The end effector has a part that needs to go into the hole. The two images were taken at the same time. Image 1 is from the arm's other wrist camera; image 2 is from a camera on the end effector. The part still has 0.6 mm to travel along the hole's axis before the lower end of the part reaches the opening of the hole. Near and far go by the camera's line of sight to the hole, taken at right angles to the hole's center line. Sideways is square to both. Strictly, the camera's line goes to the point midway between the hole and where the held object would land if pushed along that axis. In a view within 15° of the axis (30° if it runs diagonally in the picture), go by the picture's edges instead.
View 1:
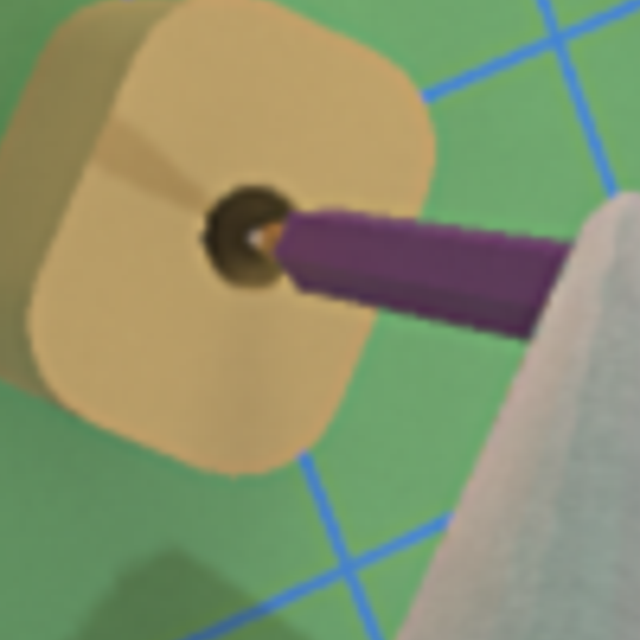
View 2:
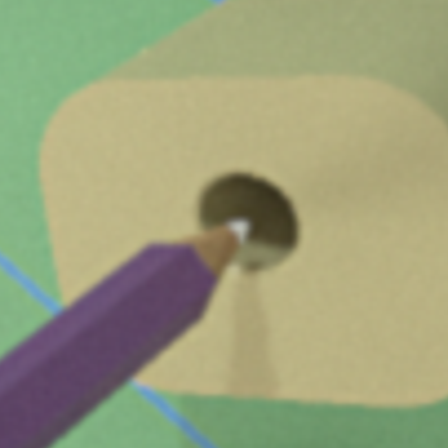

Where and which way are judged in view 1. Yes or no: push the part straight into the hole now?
Yes. It's lined up and straight, so slide it straight in.
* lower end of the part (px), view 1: (256, 238)
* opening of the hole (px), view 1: (254, 237)
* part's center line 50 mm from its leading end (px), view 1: (490, 281)
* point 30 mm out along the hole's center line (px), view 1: (382, 261)
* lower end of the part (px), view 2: (244, 225)
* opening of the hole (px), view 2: (247, 223)
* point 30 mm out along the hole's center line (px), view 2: (100, 341)
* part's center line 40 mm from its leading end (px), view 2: (40, 390)
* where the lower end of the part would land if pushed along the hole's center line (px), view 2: (247, 223)
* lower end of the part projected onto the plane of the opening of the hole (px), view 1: (254, 237)
